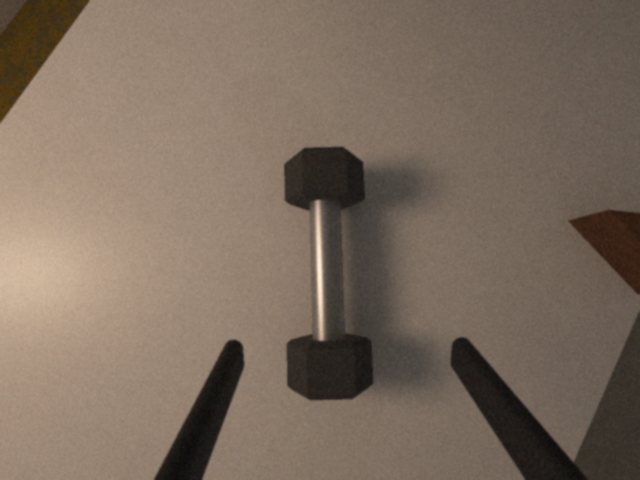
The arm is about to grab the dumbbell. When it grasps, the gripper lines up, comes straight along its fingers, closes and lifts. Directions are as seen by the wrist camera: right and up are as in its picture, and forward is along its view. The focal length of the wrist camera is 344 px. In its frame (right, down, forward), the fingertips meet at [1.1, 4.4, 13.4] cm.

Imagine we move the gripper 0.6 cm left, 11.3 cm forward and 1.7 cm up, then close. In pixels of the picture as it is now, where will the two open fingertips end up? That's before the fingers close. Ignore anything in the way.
[271, 278] and [382, 277]

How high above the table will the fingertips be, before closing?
3.5 cm

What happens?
It slips out of the fingers as they lift.
